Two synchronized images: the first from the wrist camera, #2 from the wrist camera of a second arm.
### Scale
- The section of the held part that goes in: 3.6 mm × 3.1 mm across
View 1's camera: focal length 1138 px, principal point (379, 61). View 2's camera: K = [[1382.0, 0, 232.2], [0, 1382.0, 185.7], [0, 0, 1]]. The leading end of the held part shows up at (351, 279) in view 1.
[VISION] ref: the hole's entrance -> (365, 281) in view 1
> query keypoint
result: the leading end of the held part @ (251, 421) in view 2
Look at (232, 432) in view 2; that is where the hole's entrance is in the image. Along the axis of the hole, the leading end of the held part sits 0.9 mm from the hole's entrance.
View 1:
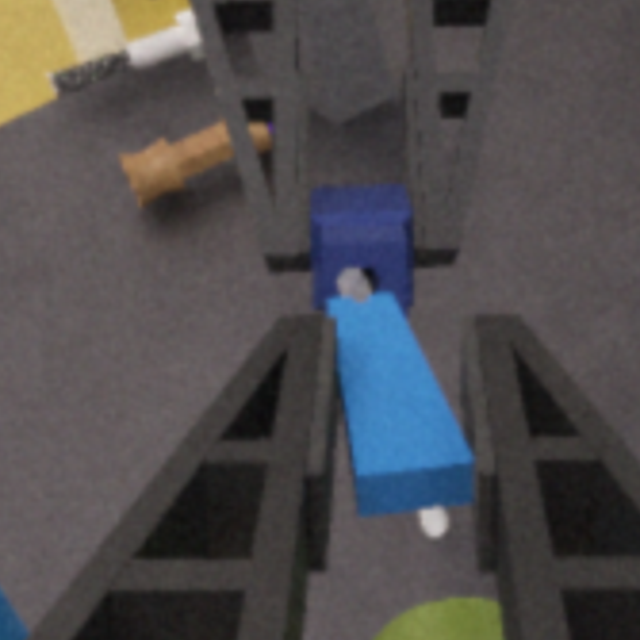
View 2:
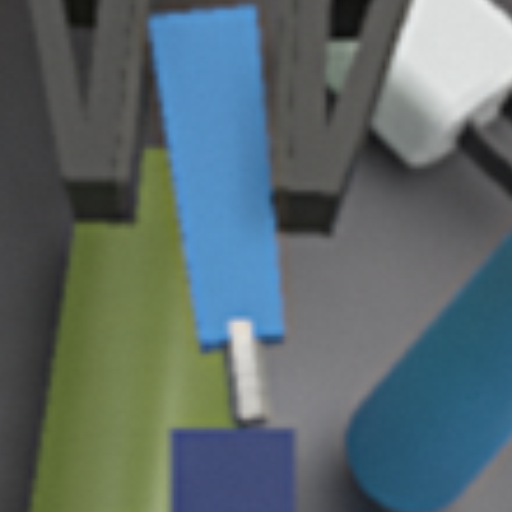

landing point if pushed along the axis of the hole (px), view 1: (351, 277)
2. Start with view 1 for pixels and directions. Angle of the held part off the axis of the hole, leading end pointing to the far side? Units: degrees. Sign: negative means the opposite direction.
-10.6
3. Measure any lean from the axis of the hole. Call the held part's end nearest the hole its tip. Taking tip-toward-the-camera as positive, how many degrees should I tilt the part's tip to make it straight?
-10.6 degrees
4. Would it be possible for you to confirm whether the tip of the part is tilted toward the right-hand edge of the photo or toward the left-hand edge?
It is tilted toward the left-hand edge.
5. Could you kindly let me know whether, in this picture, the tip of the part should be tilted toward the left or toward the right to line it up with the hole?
The tip should be tilted toward the right.
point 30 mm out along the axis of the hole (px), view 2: (232, 108)
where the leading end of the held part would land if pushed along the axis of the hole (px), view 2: (251, 432)
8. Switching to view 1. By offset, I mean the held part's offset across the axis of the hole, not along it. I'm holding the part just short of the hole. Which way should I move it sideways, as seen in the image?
Right.
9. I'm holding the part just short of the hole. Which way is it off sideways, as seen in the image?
Left.
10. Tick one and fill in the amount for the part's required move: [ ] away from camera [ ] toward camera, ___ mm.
Away from camera, 0.8 mm
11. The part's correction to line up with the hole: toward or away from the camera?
Away
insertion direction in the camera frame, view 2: [0.00, 0.97, -0.25]
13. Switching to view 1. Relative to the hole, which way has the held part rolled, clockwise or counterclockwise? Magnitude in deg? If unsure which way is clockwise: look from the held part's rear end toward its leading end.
Hard to tell from this view: probably between 25.0° clockwise and 7.0° counterclockwise. A closer look or another angle would help.
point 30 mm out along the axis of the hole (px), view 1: (375, 372)
